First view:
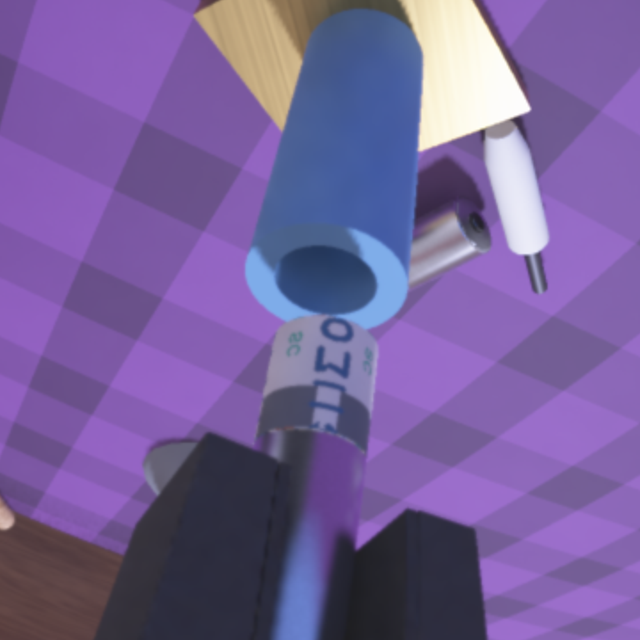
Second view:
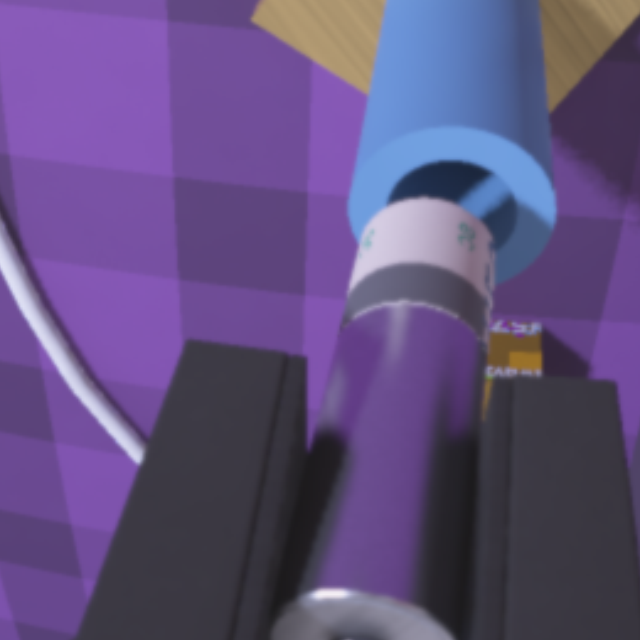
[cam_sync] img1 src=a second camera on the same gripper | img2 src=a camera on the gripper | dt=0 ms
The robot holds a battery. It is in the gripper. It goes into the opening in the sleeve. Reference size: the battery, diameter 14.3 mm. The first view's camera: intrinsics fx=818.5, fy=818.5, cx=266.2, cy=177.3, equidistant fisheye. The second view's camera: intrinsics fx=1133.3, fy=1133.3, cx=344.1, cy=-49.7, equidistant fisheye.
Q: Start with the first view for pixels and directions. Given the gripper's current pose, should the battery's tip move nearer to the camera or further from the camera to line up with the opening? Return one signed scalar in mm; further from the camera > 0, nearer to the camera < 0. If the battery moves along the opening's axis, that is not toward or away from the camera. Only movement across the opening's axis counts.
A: -2
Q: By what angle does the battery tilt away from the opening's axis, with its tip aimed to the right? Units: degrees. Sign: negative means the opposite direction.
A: -1
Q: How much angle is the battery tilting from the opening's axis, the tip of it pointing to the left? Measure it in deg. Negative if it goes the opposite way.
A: +1
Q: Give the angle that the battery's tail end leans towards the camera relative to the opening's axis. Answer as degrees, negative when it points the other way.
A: -3
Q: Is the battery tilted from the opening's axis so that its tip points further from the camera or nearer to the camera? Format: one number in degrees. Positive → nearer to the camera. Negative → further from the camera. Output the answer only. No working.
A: +3
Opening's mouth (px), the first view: [325, 281]
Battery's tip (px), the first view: [326, 343]
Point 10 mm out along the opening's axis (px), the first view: [315, 336]
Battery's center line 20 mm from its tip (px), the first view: [306, 474]
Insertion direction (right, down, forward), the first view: [0.19, -0.65, 0.73]
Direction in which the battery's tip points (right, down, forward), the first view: [0.16, -0.69, 0.70]
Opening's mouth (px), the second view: [451, 213]
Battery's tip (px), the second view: [427, 252]
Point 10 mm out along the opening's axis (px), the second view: [448, 270]
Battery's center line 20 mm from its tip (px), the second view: [407, 380]
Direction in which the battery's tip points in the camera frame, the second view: [0.15, -0.37, 0.92]
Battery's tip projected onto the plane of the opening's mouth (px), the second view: [432, 201]
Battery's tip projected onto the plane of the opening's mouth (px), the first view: [335, 293]
